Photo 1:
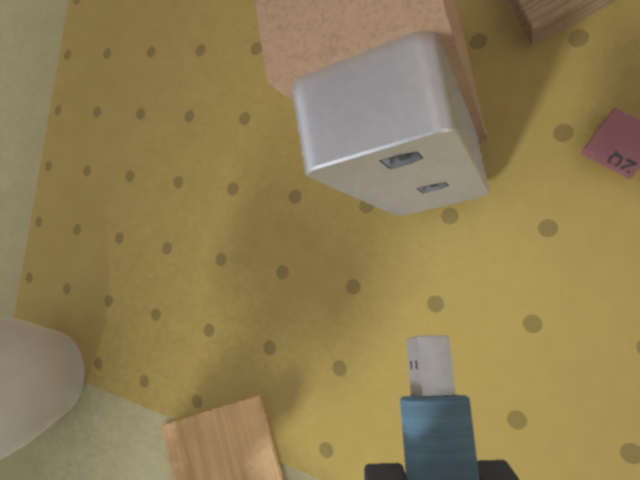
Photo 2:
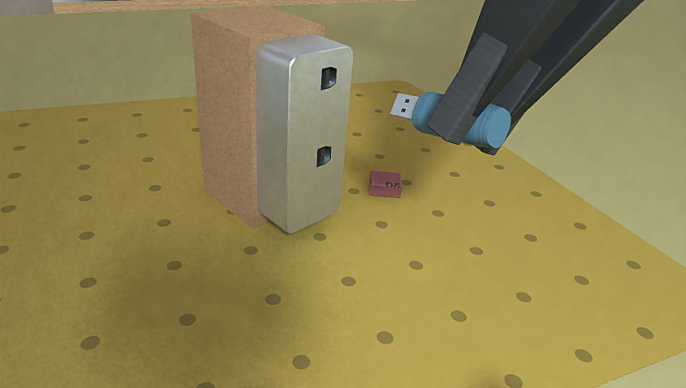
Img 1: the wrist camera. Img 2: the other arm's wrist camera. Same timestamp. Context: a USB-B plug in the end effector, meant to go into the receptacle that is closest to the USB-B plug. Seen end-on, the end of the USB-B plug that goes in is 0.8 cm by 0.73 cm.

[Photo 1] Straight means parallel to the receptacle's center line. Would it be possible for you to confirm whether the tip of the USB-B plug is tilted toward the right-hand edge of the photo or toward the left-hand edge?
It is tilted toward the right-hand edge.
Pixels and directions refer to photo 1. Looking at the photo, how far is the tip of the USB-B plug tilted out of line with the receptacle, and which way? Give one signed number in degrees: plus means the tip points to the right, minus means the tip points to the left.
5°
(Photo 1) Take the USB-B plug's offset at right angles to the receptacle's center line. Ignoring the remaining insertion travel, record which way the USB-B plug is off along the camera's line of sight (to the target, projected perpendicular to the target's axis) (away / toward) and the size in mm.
Toward, 1 mm
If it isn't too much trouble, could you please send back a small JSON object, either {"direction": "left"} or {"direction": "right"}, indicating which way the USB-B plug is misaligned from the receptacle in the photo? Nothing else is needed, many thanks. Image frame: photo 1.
{"direction": "left"}
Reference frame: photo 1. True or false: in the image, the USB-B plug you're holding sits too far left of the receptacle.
True
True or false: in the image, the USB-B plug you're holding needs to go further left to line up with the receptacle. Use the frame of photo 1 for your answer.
False
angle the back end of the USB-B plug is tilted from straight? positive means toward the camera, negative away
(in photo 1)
+9°
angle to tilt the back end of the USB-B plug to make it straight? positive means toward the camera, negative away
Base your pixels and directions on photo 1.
-9°
